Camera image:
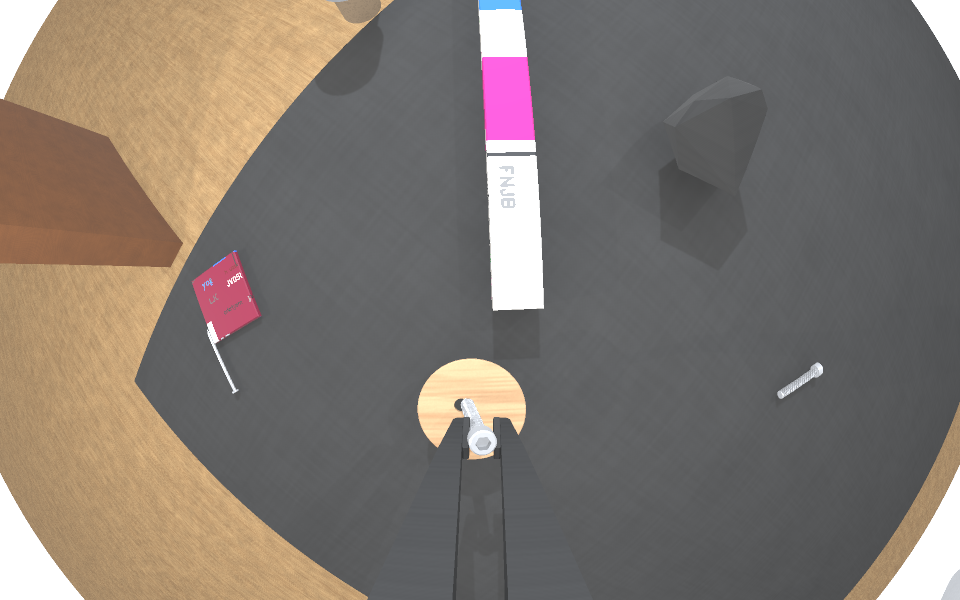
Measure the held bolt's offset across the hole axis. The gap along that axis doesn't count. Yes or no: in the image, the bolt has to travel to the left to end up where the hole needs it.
Yes
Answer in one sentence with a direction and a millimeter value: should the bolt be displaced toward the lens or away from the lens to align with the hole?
It should be displaced 2 mm away from the lens.
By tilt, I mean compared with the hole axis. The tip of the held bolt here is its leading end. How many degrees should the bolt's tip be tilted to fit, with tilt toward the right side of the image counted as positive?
9°
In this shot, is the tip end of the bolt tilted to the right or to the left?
It's tilted to the left.
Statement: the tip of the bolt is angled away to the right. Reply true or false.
false
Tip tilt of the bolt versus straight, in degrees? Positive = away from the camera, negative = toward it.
+2°
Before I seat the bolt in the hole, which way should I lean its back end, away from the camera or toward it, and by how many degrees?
Away from the camera, by 2 degrees.
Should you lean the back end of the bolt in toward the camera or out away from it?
away
